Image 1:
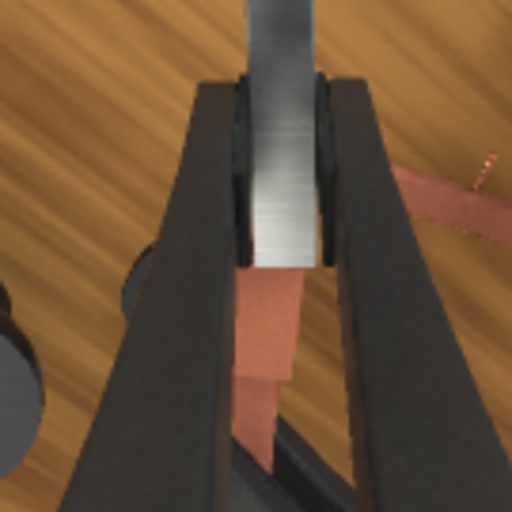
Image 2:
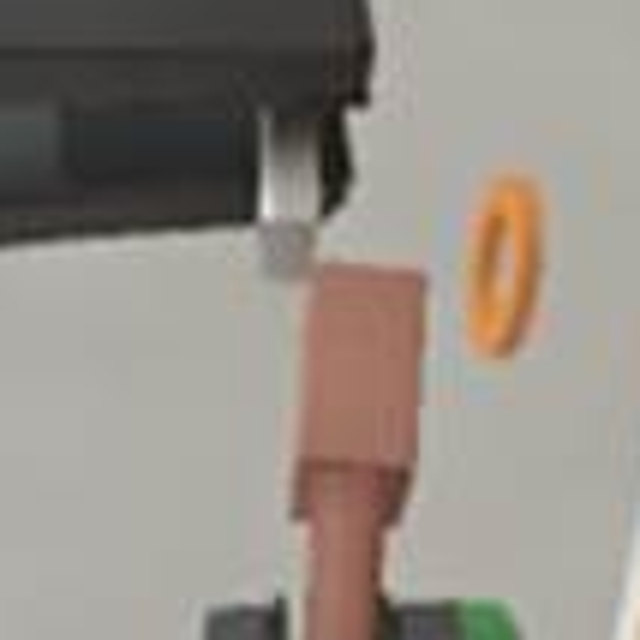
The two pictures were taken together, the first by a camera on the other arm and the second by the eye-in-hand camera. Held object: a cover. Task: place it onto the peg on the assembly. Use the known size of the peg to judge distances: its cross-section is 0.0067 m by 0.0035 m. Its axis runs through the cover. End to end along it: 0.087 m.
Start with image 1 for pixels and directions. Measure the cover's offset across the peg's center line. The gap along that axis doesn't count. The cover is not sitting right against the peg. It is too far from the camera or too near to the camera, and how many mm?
Too far from the camera, by 5.4 mm.

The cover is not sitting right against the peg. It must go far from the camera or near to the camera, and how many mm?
Near to the camera, by 5.4 mm.

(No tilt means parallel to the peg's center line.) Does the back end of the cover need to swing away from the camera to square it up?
Yes

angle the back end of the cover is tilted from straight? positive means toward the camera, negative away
+4°

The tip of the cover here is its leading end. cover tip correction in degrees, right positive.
-7

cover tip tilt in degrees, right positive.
7

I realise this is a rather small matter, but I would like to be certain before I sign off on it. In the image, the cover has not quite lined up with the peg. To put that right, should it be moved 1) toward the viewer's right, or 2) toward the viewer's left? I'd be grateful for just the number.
1

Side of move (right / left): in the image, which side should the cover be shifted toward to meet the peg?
Right
